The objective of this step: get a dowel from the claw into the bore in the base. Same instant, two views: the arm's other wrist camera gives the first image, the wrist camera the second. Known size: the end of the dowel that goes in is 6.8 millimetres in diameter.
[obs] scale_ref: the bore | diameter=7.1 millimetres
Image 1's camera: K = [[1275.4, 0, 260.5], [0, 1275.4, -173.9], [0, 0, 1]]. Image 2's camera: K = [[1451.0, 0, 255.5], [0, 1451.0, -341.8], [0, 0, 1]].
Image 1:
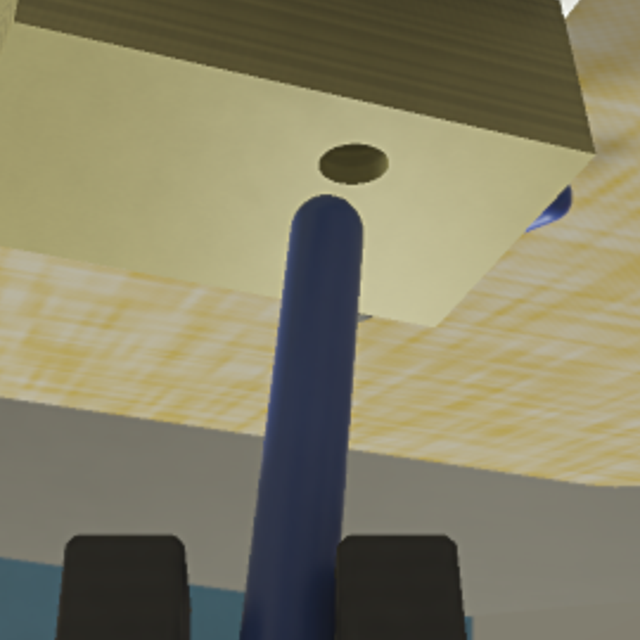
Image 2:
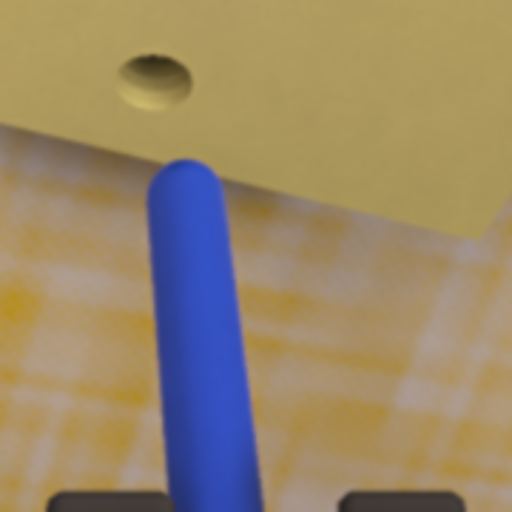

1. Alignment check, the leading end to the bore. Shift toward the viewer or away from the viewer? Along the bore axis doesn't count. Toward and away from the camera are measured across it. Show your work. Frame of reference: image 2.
Image 2: leading end at (182, 168), bore at (153, 82)
Image 1: leading end at (330, 201), bore at (353, 164)
Let g be the gap along the axis, d the offset away from image 2's camera, and s the offset to the right in image 2
s ≈ 3.0 mm
In image 2 it looks 7.0 mm out along the axis: 0.73 g + 0.68 d - 0.01 s = 7.0
In image 1 it looks 3.3 mm out along the axis: 0.83 g - 0.55 d - 0.09 s = 3.3
Solving: g = 6.5 mm, d = 3.3 mm
Final answer: toward
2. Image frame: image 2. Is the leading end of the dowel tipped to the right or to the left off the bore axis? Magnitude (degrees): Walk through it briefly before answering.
Leading end at (182, 168)
20 mm back along its center line: (203, 384)
If it were straight, that would be at (170, 381)
The difference has a component of 33.6 px to the right
At about 13.09 px/mm, that's 33.6 / 13.09 = 2.6 mm
Its tail end leans asin(2.6 / 20) = 7° that way, so its leading end points to the left
Final answer: 7° left
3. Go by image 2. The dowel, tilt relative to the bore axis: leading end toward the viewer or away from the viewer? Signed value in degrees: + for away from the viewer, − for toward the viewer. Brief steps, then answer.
If it were straight, the dowel would be seen about 50° from end-on
It's seen about 52° from end-on
Its tail end leans 52 - 50 = 2° away from the viewer, so its leading end points toward the viewer
Final answer: -2
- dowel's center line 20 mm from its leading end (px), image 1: (309, 409)
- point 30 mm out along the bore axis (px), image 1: (373, 477)
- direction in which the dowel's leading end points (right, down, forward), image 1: [0.13, -0.63, 0.77]
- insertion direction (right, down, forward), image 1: [0.00, -0.66, 0.75]
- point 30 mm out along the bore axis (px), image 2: (128, 396)
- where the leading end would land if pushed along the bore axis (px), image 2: (185, 110)
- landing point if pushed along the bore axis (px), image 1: (327, 143)
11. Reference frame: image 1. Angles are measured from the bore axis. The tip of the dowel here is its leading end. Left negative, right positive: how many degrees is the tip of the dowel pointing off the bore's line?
7°
